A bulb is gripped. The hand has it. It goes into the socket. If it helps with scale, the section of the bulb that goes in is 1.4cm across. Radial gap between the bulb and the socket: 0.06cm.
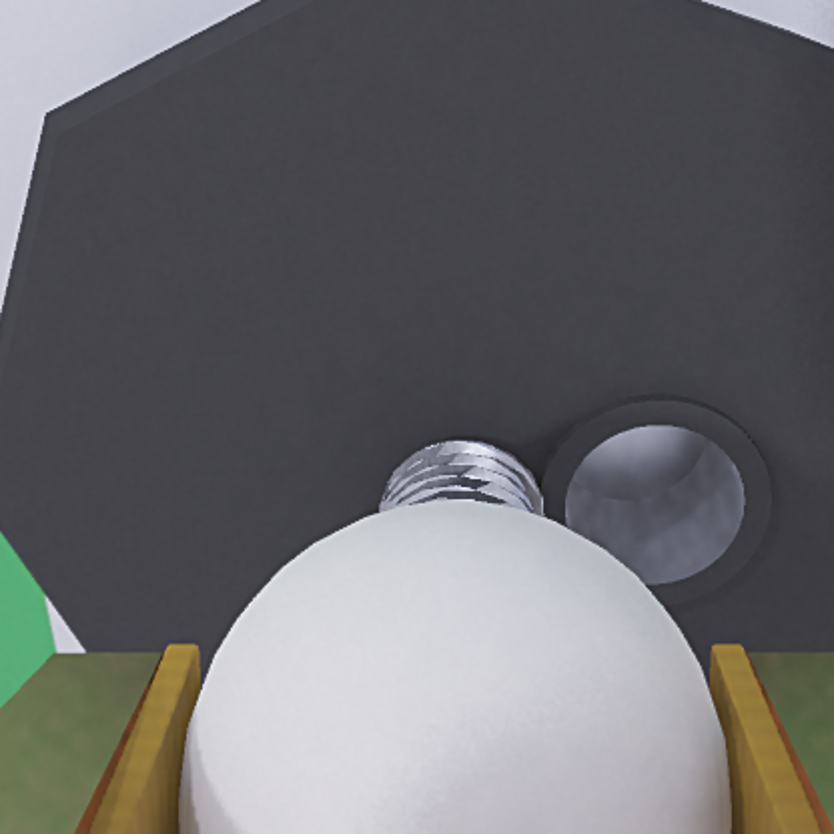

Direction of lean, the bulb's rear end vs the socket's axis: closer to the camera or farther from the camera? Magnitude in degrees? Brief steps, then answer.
If it were straight, the bulb would be seen about 31° from end-on
It's seen about 27° from end-on
Its rear end leans 31 - 27 = 4° closer to the camera, so its leading end points farther from the camera
Answer: closer, 4°
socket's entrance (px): [654, 506]
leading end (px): [461, 512]
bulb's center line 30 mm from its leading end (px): [455, 756]
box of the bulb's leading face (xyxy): [381, 437, 541, 584]
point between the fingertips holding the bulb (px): [455, 738]
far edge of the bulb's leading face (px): [474, 583]
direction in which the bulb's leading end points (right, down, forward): [0.02, -0.22, 0.97]
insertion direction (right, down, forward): [0.00, -0.29, 0.96]
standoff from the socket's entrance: 0.6 mm
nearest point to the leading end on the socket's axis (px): [655, 510]
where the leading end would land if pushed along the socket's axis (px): [461, 508]
